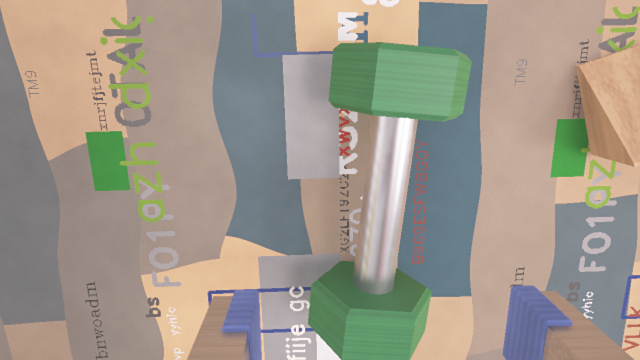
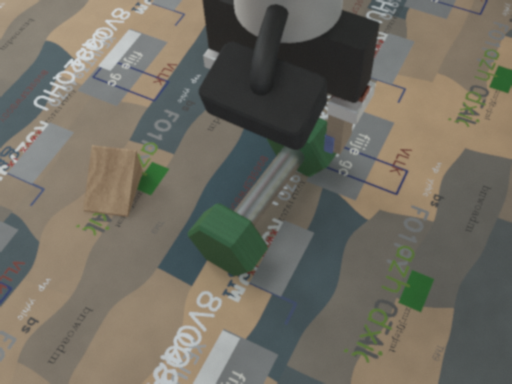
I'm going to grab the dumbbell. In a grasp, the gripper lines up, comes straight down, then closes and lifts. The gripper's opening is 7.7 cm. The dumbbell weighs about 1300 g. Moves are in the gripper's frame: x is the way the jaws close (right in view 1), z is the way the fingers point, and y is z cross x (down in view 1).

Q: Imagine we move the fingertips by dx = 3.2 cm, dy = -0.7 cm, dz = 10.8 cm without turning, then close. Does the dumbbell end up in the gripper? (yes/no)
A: yes

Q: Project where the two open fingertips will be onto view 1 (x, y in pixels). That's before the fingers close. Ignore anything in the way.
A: (339, 199) and (474, 197)
